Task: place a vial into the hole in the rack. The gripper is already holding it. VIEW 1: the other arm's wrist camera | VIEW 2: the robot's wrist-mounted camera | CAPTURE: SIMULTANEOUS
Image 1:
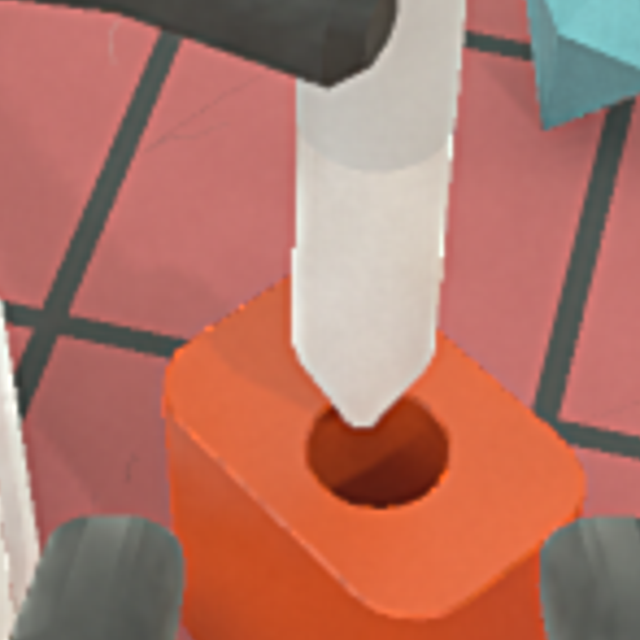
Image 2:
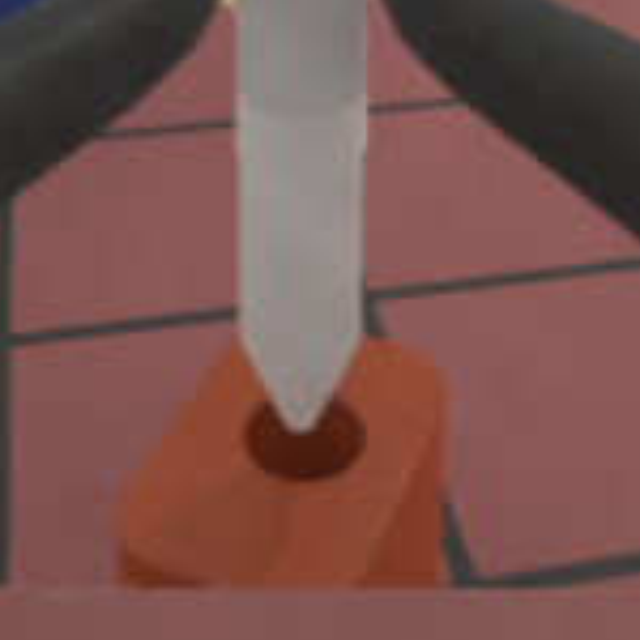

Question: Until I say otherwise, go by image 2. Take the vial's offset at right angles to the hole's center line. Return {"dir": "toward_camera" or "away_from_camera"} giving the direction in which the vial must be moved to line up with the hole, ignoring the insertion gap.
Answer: {"dir": "away_from_camera"}
